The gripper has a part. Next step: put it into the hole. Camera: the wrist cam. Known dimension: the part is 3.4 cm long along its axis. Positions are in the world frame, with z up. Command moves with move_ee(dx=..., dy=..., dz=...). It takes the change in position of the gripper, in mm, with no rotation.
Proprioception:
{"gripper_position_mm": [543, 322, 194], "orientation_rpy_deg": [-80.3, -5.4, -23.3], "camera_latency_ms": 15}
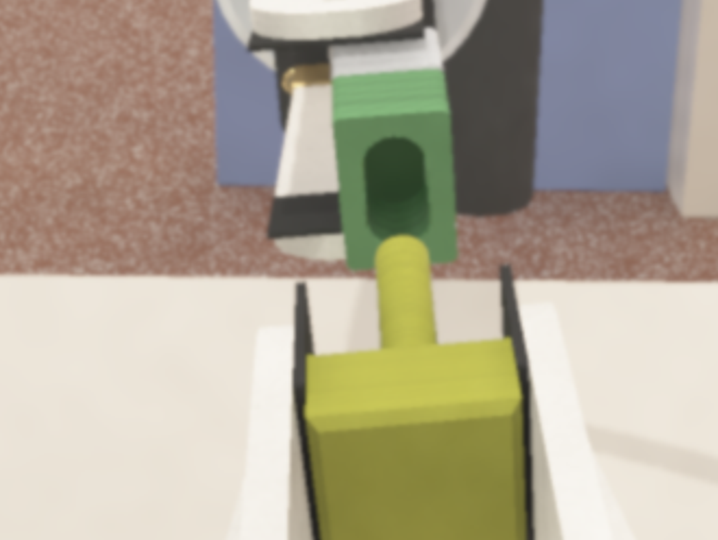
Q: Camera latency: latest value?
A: 15 ms
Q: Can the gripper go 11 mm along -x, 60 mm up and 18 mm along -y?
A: move_ee(dx=-11, dy=-18, dz=60)
